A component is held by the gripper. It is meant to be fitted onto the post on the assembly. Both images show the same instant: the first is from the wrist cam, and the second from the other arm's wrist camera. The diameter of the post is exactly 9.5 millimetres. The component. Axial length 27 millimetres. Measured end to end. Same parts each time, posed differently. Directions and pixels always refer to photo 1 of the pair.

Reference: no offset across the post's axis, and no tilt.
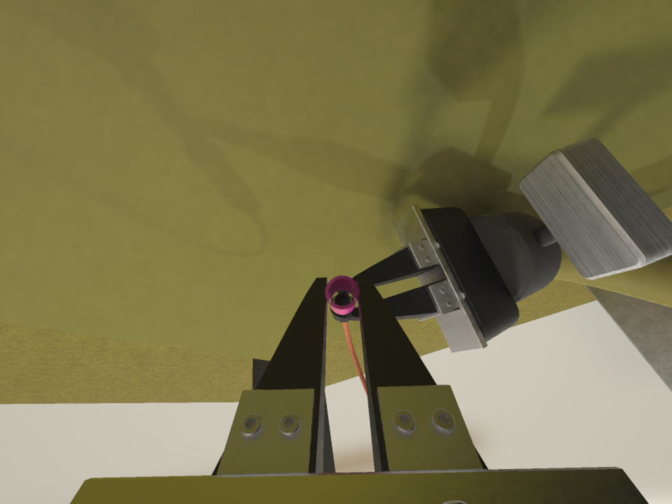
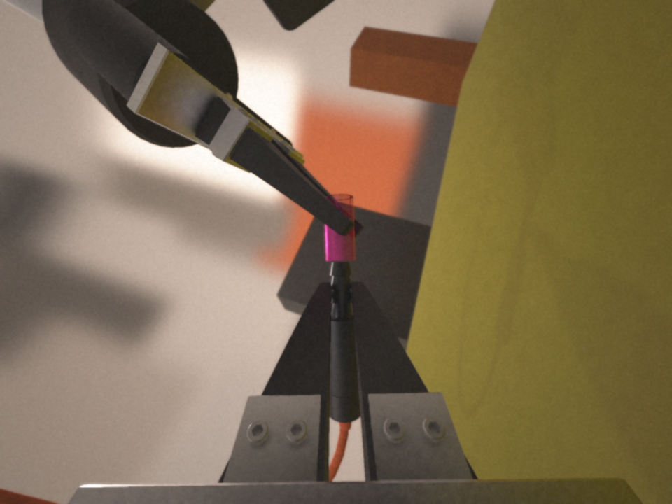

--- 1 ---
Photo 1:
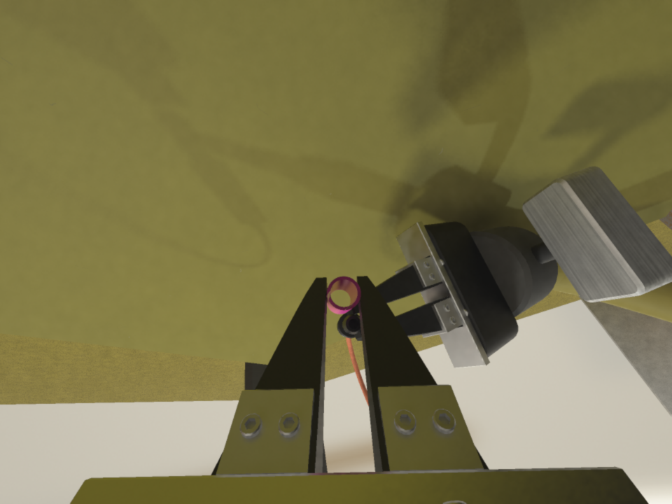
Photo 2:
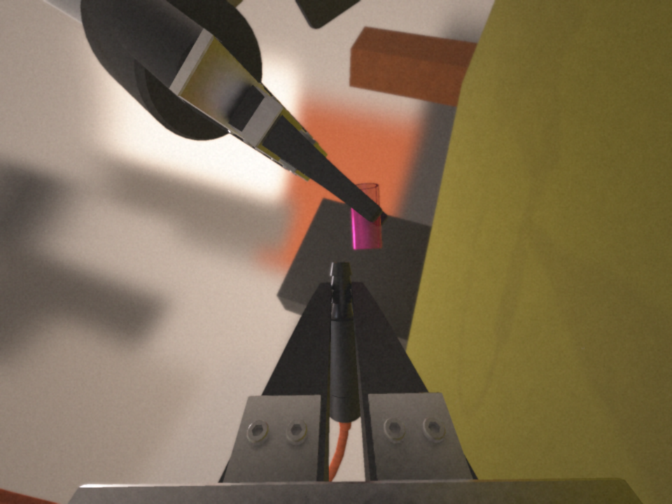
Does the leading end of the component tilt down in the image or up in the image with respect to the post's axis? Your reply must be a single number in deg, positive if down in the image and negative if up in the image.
-1
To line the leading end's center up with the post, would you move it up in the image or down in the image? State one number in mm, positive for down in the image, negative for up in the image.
10.3
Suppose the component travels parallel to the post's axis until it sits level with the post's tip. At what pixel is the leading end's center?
[339, 301]
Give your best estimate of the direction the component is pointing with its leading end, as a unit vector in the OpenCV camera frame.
[-0.04, 0.28, 0.96]

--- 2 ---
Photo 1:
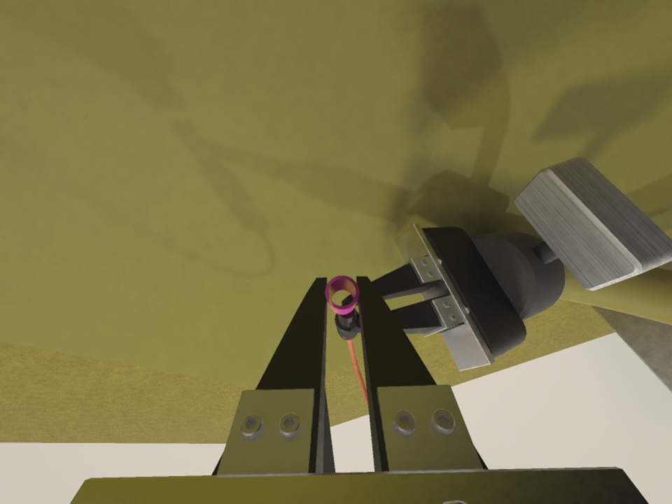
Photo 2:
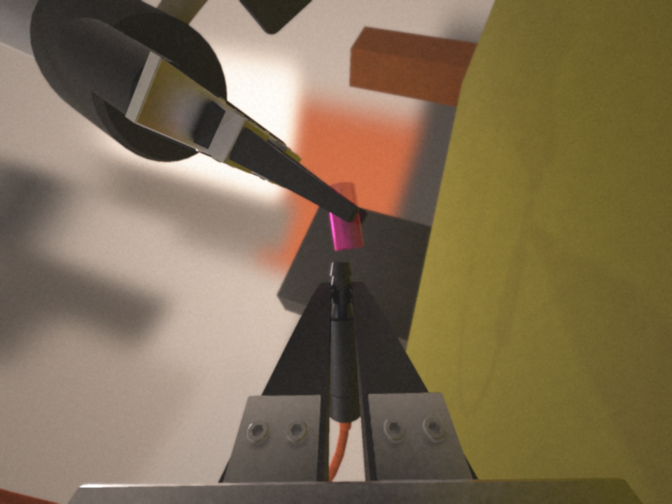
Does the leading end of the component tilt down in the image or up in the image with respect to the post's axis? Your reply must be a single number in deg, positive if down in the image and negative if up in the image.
-7
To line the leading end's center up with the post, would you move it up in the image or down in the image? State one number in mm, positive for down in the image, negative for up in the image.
3.5
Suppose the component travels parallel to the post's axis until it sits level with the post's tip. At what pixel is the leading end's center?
[342, 303]
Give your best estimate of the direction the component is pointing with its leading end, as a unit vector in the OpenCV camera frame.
[0.03, 0.29, 0.96]

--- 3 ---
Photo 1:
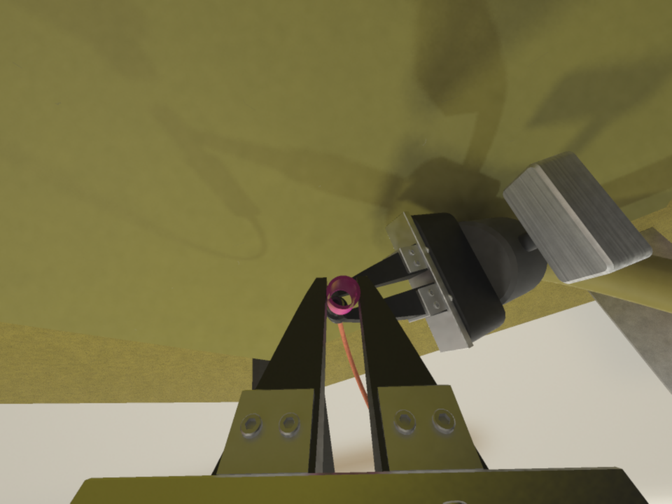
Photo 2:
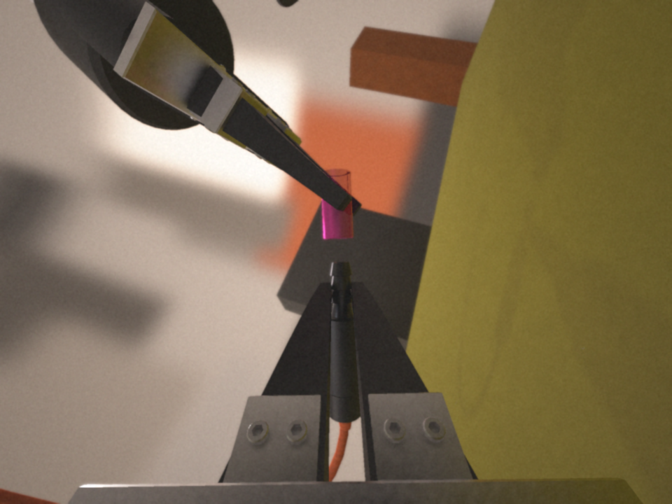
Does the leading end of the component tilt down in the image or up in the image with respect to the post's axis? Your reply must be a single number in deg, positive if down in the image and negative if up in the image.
0
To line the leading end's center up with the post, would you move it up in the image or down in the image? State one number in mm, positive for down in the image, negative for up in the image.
0.3
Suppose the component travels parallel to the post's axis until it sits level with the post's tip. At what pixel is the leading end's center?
[340, 303]
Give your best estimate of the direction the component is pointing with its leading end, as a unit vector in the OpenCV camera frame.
[-0.02, 0.30, 0.96]
